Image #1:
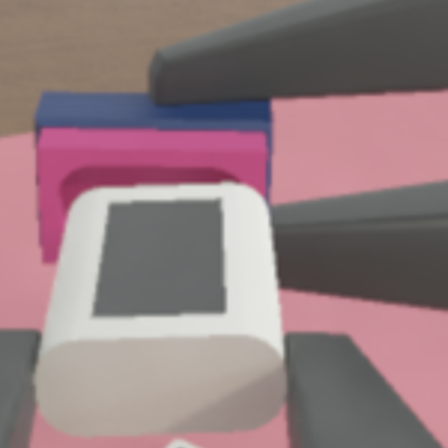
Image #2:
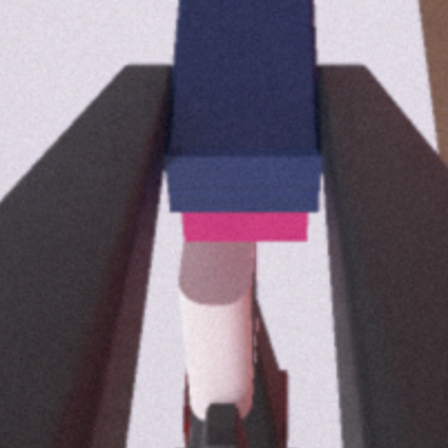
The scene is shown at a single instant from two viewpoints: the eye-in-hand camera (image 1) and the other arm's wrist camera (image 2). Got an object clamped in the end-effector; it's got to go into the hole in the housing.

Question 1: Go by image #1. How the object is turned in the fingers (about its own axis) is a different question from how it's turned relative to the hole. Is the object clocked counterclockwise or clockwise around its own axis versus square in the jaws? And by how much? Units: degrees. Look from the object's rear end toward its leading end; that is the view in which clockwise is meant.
3 degrees counterclockwise
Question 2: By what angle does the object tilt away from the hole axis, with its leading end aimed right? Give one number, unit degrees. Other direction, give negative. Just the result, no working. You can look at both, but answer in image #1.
0
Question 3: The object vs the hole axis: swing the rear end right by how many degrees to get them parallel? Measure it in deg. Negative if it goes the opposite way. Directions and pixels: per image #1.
0
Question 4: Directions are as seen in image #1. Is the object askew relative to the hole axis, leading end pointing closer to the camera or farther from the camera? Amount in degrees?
0 degrees
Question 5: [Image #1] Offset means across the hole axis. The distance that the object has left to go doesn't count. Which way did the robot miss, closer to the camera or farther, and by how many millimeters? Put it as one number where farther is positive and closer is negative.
-5.7 mm
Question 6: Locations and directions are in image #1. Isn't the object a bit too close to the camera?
Yes
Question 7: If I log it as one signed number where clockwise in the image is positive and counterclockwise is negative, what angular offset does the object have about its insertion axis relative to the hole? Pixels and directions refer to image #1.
-3°
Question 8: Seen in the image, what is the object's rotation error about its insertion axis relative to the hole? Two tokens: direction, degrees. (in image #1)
anticlockwise 3
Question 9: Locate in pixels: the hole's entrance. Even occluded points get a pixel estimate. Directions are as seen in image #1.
[152, 208]
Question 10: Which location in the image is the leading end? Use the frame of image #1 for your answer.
[168, 228]
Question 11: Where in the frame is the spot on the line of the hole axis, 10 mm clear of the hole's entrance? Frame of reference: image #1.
[149, 234]
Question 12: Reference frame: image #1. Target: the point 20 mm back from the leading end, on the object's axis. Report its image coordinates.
[165, 289]
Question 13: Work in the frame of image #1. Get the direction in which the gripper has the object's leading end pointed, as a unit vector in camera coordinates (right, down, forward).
[-0.01, -0.47, 0.88]
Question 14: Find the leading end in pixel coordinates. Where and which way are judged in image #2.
[218, 237]
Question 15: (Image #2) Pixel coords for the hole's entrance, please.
[247, 155]
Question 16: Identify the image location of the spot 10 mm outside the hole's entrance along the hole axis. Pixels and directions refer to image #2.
[247, 190]
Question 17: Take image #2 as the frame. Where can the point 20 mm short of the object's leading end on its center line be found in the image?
[221, 296]
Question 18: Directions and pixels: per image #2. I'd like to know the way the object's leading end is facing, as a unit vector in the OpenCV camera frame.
[0.00, -0.71, -0.70]
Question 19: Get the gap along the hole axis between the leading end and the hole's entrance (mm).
20.0
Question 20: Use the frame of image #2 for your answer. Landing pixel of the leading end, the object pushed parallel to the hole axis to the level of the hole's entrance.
[214, 169]
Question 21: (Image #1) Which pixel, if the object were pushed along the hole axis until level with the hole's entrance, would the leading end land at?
[171, 176]
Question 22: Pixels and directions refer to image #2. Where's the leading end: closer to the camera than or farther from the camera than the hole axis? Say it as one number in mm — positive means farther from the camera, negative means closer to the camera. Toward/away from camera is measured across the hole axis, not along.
-2.8
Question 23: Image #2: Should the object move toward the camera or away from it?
away
